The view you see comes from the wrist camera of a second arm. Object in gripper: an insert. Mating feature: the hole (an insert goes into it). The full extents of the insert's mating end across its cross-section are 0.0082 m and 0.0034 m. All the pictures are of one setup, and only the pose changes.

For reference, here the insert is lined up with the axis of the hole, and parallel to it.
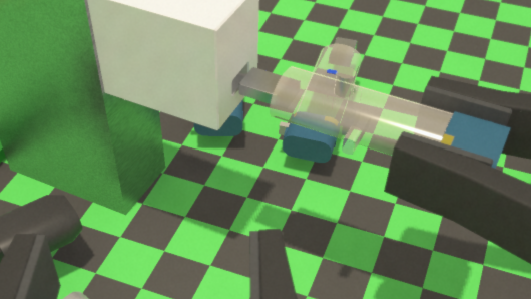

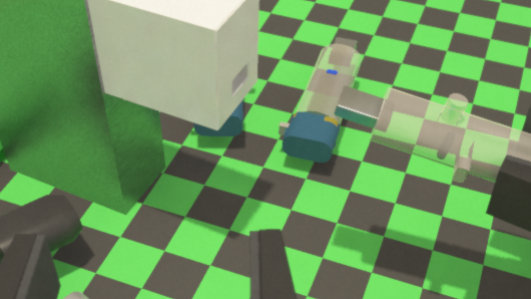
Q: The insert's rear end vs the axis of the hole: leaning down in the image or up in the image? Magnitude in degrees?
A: 1 deg down
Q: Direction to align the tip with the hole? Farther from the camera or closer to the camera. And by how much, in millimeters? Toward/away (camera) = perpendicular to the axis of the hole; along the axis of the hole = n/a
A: 1 mm closer
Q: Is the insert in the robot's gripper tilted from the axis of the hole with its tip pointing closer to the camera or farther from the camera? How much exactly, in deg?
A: 12 deg closer
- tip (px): (338, 100)
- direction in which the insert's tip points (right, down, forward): [-0.94, -0.33, 0.08]

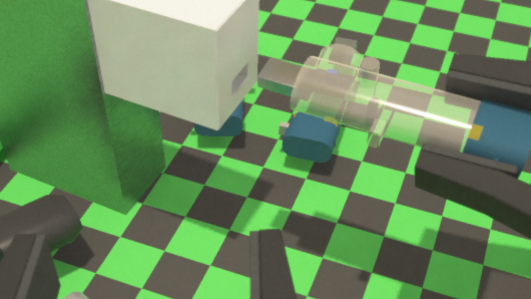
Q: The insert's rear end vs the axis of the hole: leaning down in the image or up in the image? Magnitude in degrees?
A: 1 deg up
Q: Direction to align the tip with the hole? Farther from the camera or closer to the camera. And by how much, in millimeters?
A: 3 mm farther
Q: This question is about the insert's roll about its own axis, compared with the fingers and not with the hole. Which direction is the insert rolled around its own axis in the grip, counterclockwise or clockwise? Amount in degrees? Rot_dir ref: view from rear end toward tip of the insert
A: 25 deg clockwise
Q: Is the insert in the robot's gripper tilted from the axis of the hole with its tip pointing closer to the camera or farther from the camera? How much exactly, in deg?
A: 1 deg closer
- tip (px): (263, 71)
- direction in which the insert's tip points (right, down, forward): [-0.91, -0.33, 0.27]

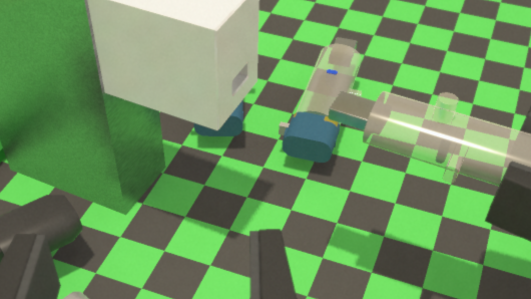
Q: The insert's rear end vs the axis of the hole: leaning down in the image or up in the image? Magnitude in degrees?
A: 0 deg
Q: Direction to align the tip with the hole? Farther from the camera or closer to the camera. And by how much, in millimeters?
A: 2 mm closer
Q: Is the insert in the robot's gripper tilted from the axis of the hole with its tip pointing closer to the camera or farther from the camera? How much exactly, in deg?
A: 0 deg
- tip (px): (334, 104)
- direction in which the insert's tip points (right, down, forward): [-0.89, -0.35, 0.28]

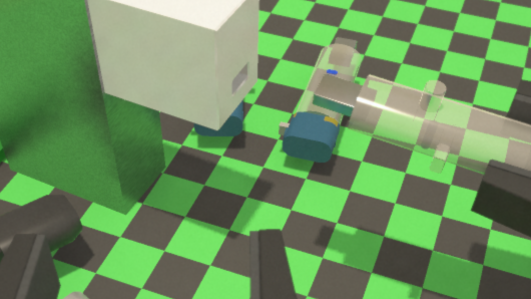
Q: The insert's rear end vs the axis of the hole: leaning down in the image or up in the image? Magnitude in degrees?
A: 1 deg down
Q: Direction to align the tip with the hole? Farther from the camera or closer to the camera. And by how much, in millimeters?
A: 4 mm farther
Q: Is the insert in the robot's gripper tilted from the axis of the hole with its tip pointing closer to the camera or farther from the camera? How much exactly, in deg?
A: 5 deg closer
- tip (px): (318, 88)
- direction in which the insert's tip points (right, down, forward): [-0.92, -0.35, 0.20]

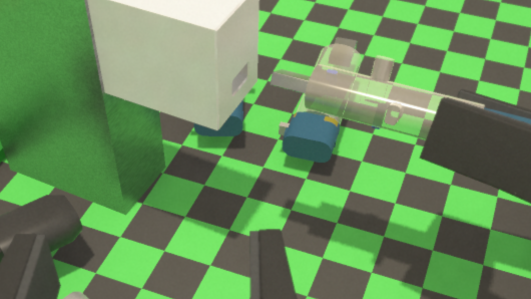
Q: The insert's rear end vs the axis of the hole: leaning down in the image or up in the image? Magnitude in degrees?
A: 2 deg up
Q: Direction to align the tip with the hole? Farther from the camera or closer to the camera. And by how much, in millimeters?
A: 4 mm closer
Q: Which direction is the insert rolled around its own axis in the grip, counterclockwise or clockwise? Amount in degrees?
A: 0 deg
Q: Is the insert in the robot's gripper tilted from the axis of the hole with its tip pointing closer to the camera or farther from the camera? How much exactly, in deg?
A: 3 deg closer
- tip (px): (275, 76)
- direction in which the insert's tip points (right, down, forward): [-0.92, -0.30, 0.24]

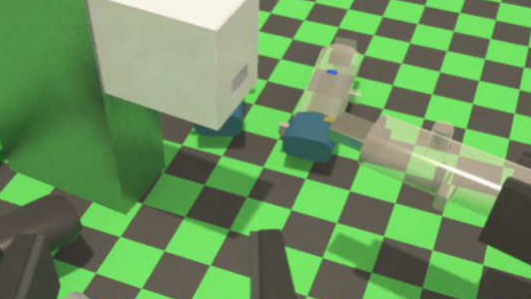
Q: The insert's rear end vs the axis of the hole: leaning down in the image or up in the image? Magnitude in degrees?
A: 4 deg down
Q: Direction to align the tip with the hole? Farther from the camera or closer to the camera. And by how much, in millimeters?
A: 3 mm closer
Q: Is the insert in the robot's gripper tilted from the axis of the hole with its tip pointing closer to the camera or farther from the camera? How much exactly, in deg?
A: 5 deg farther
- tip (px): (335, 124)
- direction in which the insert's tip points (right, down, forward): [-0.84, -0.41, 0.34]

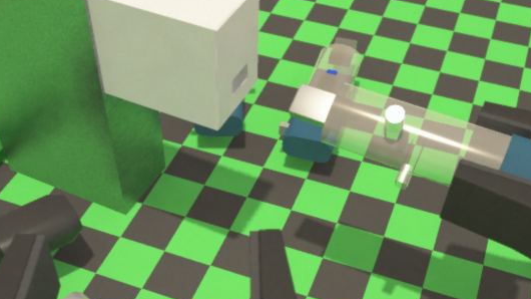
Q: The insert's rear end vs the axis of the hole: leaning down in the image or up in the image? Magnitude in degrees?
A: 1 deg down
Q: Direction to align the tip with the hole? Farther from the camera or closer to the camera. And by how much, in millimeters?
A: 1 mm closer
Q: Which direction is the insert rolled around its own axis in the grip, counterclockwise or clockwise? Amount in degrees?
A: 28 deg counterclockwise
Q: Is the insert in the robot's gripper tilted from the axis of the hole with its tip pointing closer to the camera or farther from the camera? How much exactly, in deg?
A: 1 deg closer
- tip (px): (295, 99)
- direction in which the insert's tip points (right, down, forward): [-0.89, -0.37, 0.27]
